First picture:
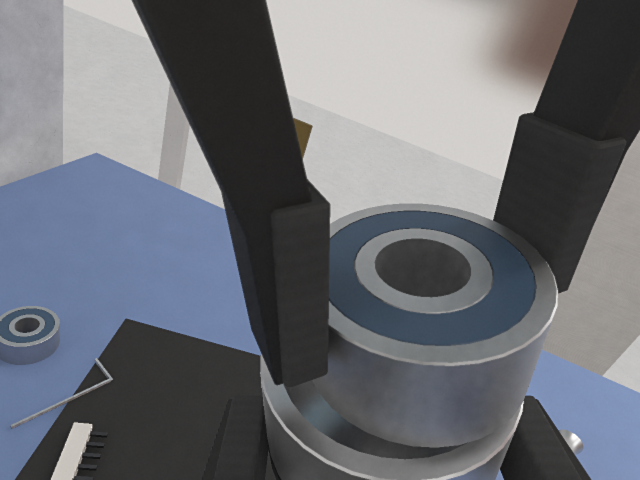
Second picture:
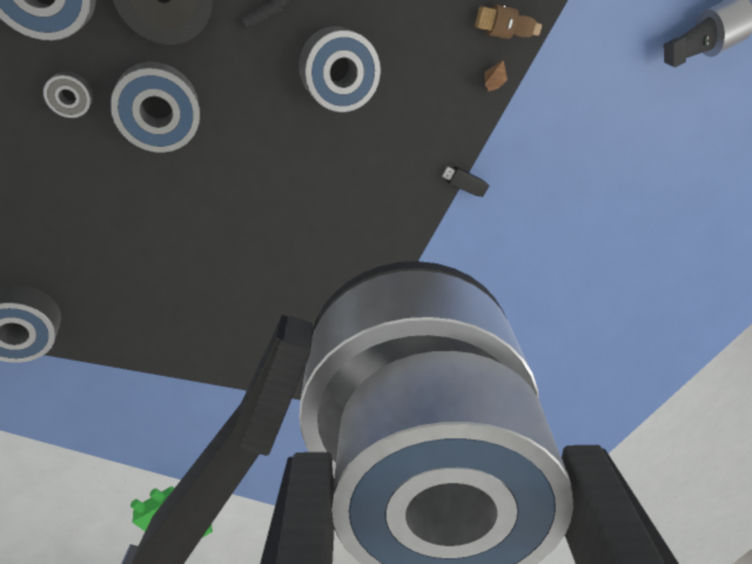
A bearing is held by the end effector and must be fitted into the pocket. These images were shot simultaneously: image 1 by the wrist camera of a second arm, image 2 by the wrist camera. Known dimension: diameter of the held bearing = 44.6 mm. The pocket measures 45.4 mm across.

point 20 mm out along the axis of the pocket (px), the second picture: (429, 494)
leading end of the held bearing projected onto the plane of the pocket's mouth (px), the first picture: (411, 353)

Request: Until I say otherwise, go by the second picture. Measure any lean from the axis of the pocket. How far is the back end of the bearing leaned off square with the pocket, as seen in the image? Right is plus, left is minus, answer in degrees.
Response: -2°
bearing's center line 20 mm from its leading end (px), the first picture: (421, 268)
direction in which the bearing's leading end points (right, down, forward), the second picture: [0.02, -0.46, 0.89]

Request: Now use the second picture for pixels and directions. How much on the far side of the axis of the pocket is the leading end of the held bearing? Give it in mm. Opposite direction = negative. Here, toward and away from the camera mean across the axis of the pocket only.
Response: +2.4

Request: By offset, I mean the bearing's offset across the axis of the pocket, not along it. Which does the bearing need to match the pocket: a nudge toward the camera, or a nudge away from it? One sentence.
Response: It needs a nudge toward the camera.
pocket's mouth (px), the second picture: (419, 421)
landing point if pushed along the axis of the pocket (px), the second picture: (439, 426)
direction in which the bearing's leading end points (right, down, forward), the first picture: [0.04, 0.82, 0.57]
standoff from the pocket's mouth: 2.7 mm

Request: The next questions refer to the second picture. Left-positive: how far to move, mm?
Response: 4.3 mm

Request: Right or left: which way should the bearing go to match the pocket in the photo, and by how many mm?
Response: Left, 4.3 mm
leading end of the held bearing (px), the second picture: (441, 435)
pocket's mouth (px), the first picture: (388, 354)
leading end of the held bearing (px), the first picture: (413, 344)
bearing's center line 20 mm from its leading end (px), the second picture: (450, 512)

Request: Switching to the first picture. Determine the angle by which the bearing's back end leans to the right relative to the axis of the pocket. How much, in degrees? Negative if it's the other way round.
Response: -2

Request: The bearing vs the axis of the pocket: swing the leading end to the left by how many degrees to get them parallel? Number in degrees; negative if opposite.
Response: +2

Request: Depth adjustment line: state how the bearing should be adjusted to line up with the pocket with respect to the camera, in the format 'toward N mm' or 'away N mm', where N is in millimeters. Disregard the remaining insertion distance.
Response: toward 1.5 mm

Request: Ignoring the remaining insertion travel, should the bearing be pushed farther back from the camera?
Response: No.
